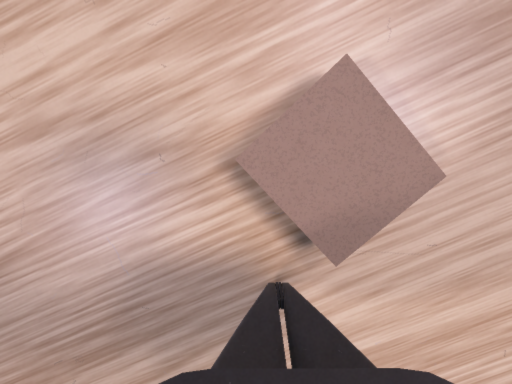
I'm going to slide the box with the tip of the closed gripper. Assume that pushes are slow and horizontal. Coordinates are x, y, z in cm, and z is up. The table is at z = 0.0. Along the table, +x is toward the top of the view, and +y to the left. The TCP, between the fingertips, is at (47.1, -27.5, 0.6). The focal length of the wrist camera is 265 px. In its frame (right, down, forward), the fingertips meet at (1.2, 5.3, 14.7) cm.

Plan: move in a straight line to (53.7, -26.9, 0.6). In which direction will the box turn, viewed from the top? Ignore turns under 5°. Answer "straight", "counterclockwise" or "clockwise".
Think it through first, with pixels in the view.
The push goes from (278, 286) to (267, 167).
In the view, it goes mostly up.
The center of mass is at (331, 165). Projected to the push's height, it's at (327, 163).
The push's line passes left of the center of mass.
Pushing up, left of the center of mass, turns it clockwise.
Answer: clockwise

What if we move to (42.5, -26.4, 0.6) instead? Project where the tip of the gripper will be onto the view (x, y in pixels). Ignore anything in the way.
(258, 358)

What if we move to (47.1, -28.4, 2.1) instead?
(297, 303)

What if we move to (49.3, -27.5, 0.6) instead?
(278, 249)

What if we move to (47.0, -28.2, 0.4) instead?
(290, 286)
